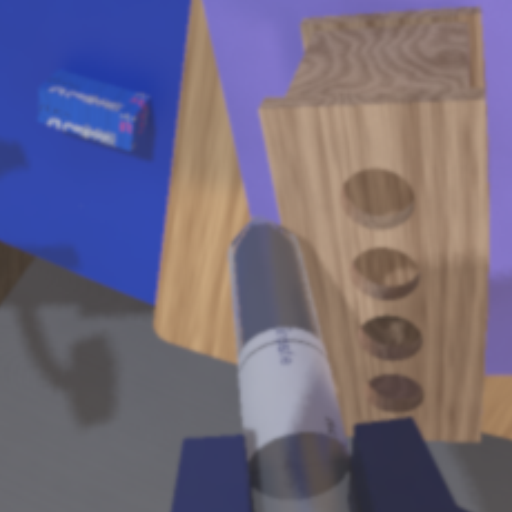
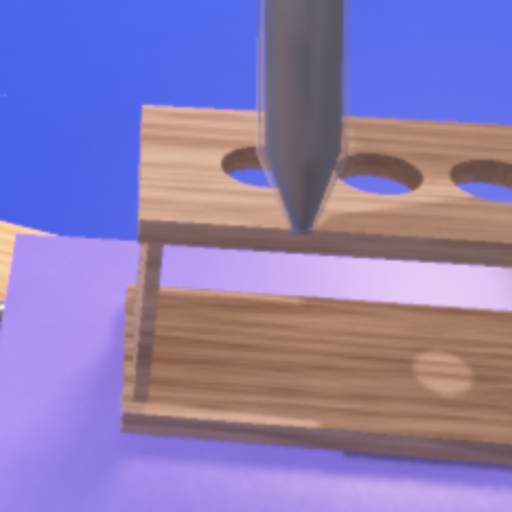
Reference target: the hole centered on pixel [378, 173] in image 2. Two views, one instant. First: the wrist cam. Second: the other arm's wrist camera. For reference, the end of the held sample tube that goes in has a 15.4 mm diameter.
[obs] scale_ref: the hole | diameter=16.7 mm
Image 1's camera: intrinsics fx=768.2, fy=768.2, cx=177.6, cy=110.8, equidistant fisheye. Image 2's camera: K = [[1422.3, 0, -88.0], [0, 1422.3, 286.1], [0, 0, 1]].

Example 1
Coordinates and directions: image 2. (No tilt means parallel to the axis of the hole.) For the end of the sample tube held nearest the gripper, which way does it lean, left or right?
left
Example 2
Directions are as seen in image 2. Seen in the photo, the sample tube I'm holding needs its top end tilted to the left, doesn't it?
No
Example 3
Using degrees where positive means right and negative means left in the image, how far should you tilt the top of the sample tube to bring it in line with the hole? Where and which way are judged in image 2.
9°
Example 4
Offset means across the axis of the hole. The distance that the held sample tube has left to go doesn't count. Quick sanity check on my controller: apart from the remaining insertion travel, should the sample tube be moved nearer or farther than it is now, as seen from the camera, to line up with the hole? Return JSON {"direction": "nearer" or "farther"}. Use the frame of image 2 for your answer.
{"direction": "farther"}
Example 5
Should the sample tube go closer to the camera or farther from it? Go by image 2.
Farther
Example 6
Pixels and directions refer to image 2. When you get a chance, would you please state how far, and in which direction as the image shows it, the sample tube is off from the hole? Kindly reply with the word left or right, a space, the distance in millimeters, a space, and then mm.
left 12 mm
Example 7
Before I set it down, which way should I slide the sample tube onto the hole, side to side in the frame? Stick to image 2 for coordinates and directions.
Right
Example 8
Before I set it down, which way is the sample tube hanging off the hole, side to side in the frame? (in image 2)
Left
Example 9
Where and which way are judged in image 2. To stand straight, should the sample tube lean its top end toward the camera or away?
toward
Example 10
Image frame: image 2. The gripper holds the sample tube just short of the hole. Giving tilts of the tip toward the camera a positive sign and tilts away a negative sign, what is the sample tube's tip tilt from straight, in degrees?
+19°
